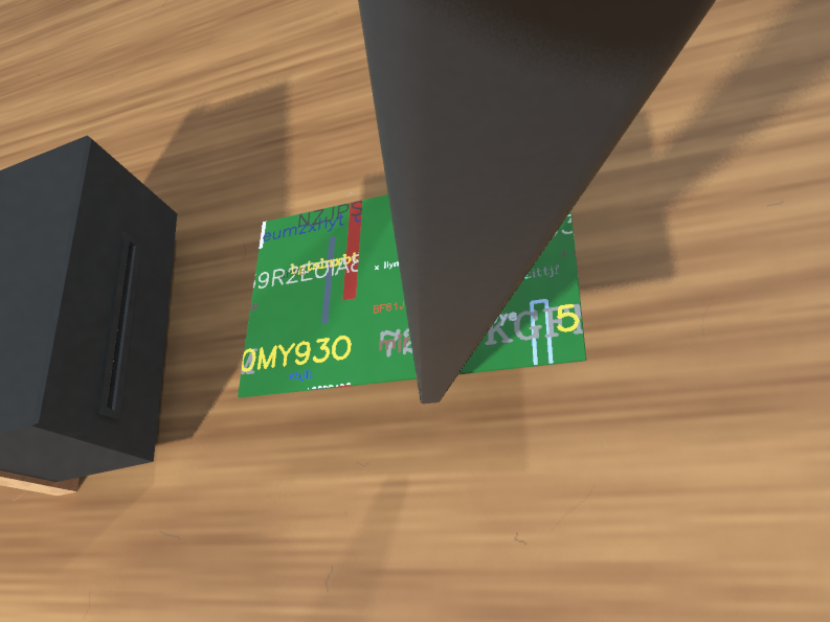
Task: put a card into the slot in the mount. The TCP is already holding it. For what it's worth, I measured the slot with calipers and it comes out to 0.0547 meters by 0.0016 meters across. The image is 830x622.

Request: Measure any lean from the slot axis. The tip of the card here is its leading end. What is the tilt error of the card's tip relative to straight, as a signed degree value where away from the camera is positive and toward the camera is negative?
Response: +5°
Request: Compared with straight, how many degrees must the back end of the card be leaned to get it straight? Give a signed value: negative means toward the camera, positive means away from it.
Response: +5°
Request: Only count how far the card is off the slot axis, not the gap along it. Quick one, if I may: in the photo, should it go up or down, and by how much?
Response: Up, 5.6 mm
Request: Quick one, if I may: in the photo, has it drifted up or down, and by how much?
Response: Down, 5.6 mm
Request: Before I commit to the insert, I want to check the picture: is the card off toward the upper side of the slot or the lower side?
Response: It's off toward the lower side in the picture.
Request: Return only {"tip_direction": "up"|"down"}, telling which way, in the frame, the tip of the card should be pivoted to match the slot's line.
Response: {"tip_direction": "down"}
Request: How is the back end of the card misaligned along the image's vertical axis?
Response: Tilted down
